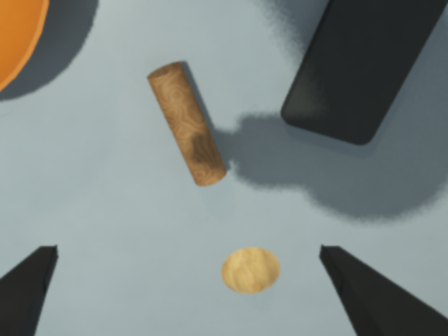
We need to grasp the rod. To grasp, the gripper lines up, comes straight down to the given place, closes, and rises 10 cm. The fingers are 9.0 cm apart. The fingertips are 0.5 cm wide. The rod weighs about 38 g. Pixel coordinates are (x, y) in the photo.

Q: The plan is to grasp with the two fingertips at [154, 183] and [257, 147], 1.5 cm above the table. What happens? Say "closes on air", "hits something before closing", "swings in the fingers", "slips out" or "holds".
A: holds
